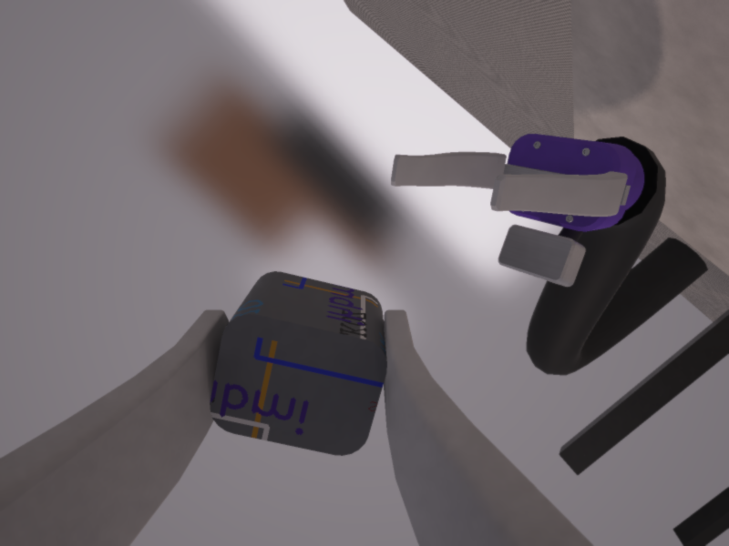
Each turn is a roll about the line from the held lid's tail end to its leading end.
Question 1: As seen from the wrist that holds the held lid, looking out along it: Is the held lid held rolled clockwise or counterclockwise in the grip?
clockwise
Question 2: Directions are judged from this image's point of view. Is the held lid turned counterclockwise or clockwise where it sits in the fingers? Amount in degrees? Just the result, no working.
clockwise, 14 degrees
